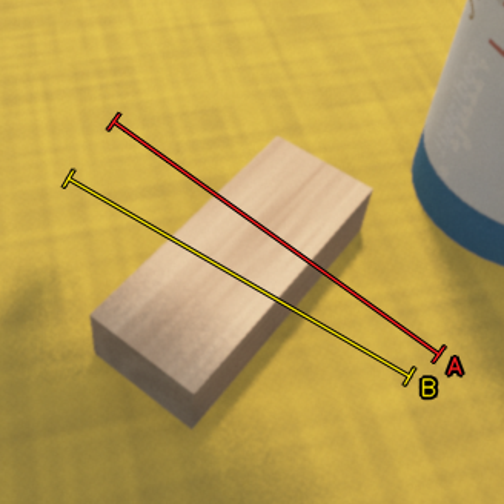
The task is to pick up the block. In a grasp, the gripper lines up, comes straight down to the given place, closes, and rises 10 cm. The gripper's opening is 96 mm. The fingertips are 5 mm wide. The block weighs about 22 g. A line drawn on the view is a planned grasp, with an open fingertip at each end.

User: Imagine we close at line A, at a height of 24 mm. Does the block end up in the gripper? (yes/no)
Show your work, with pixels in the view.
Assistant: Open fingertips: (113, 121) and (438, 354)
Way in: clear.
Between the pads: nothing. They close 8 mm short of it.
Answer: no
